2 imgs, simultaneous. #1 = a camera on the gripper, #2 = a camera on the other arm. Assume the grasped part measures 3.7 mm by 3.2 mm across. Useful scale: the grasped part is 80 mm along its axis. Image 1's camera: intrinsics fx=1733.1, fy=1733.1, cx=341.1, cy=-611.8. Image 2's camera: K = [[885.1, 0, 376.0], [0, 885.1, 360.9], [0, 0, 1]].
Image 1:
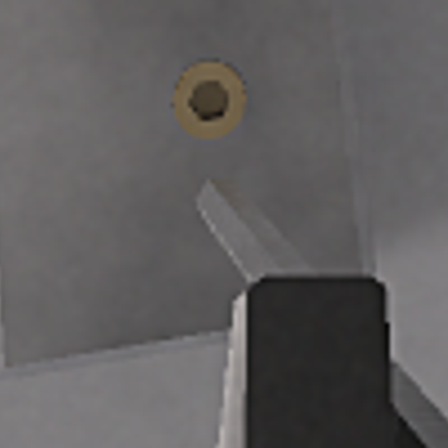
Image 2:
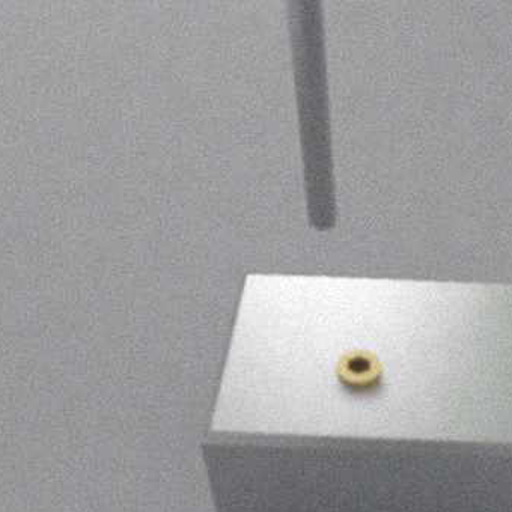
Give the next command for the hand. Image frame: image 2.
Tilt the grasped part's tail end 7° farther from the camera, pivoting on its leading end. Turn it 7° counterclockwise, as seen from its tail end. Move the grasped part 4.1 mm right and 0.6 mm closer to the camera. Then slide it straight in.
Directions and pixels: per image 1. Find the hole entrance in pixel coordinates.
(209,100)
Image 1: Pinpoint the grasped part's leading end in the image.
(218,199)
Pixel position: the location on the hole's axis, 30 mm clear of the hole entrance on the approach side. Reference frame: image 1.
(215,152)
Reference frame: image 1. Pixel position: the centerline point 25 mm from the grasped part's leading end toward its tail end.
(270,265)
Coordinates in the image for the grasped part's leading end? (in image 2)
(323,222)
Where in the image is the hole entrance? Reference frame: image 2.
(358,365)
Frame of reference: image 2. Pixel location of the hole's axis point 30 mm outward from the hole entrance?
(354,198)
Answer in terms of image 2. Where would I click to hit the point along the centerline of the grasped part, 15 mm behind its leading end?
(315,127)
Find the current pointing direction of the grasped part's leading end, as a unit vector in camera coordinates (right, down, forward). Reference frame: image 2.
[0.01, 0.61, 0.80]
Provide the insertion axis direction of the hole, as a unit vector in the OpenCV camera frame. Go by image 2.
[0.00, 0.70, 0.72]
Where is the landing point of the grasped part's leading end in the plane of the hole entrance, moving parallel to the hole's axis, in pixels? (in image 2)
(331,363)
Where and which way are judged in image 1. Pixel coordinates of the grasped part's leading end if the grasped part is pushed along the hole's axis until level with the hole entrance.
(212,147)
